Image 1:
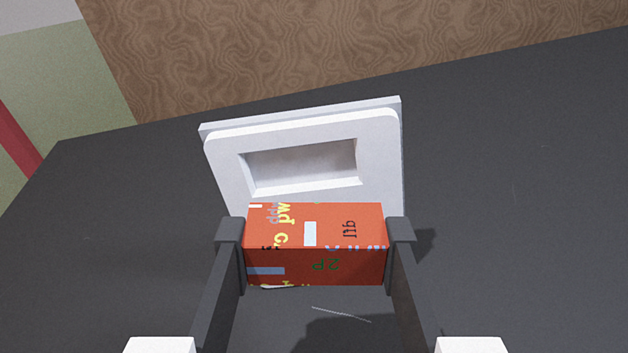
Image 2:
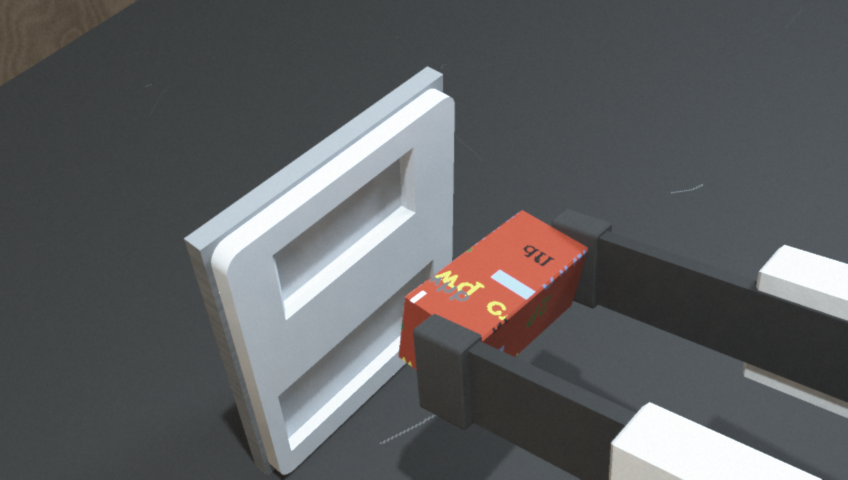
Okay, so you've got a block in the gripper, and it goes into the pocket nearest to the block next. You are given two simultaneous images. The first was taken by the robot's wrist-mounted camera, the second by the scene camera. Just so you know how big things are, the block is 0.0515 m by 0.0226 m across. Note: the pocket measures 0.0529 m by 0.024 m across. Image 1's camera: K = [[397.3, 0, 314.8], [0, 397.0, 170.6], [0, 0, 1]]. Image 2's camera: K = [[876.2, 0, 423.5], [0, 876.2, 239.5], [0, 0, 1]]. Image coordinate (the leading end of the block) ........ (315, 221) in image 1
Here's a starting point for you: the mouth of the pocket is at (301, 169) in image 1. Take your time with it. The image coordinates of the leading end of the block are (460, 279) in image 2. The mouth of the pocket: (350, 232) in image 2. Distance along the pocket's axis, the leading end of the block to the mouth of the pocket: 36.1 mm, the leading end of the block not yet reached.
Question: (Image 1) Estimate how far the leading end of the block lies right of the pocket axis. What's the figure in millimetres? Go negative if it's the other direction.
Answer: 6.8
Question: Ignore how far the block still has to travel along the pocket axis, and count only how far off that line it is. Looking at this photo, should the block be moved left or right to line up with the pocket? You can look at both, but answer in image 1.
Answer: It should be moved left.
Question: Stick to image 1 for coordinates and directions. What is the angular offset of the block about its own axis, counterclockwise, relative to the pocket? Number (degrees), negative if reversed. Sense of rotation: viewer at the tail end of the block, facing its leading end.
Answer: -9.3
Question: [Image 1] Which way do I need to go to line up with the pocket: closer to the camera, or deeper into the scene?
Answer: Deeper into the scene.
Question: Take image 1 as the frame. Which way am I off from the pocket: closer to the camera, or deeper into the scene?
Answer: Closer to the camera.
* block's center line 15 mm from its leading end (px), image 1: (315, 249)
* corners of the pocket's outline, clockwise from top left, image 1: (242, 156), (353, 141), (358, 181), (254, 194)
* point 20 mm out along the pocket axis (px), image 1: (300, 196)
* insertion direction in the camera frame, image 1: [0.01, -0.61, 0.79]
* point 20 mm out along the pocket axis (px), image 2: (401, 265)
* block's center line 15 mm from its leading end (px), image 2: (503, 307)
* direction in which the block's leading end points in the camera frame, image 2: [-0.76, -0.48, 0.44]
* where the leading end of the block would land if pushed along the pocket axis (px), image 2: (366, 220)
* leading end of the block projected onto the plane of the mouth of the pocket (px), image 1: (315, 168)
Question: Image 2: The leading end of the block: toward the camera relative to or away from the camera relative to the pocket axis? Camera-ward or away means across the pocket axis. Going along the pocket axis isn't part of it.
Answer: away
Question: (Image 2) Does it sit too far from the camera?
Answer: Yes.
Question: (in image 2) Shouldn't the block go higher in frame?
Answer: No
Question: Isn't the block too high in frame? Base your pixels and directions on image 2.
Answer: Yes
